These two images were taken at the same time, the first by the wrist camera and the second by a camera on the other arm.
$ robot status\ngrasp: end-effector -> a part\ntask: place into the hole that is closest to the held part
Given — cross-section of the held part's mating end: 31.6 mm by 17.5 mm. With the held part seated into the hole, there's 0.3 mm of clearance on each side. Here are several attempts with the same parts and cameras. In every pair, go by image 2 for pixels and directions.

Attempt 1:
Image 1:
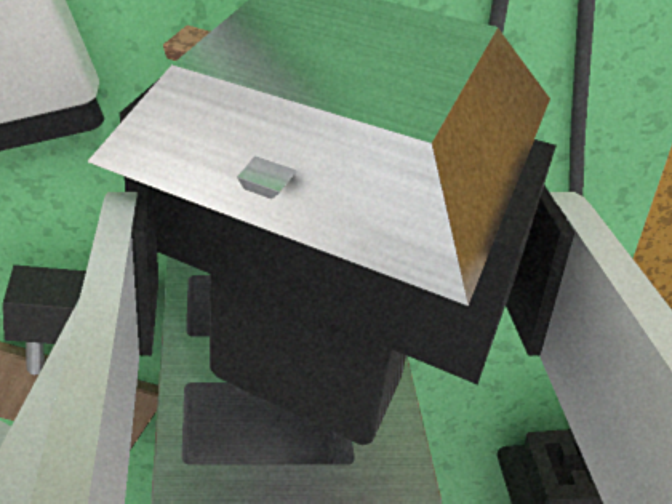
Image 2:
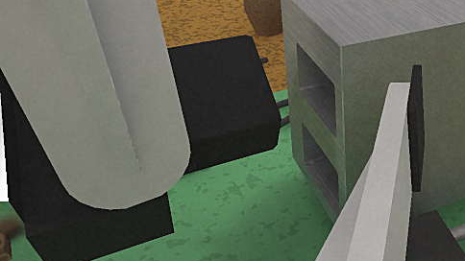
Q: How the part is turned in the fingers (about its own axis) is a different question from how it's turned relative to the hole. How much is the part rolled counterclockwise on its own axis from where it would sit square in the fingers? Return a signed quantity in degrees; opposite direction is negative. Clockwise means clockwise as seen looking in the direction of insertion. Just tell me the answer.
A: -29

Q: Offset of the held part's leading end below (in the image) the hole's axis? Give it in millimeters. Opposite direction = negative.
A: -2.8

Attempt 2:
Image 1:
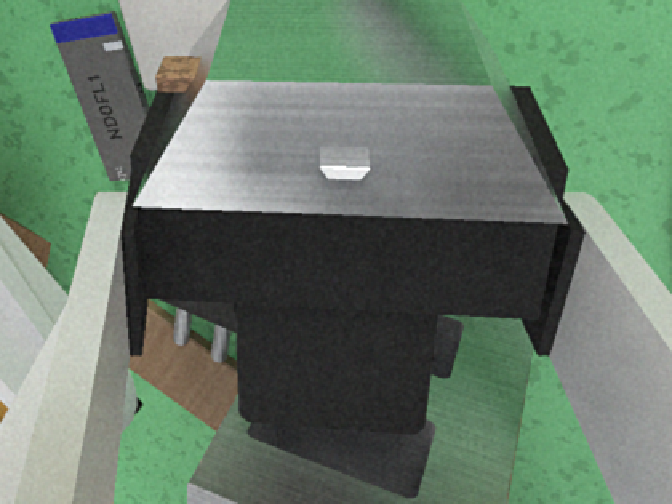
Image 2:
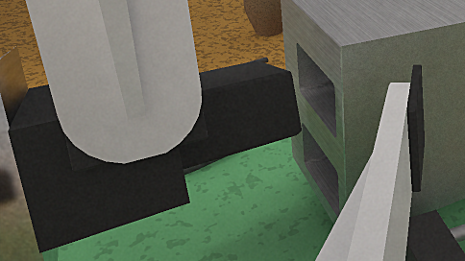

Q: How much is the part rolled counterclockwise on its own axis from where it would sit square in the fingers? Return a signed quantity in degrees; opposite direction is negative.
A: -7

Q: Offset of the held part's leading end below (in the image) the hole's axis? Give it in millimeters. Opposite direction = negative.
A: -0.7

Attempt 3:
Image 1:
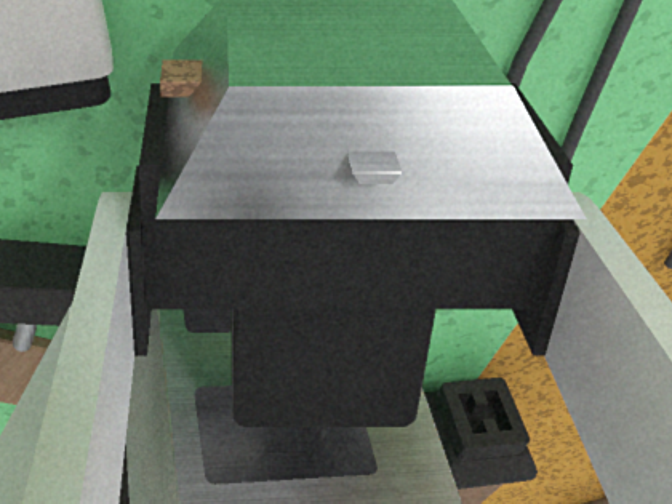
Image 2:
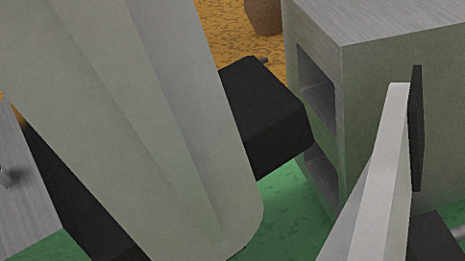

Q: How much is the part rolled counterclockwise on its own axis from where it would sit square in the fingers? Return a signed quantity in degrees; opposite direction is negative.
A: 0

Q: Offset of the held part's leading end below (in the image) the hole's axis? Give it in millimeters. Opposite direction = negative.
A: 0.5
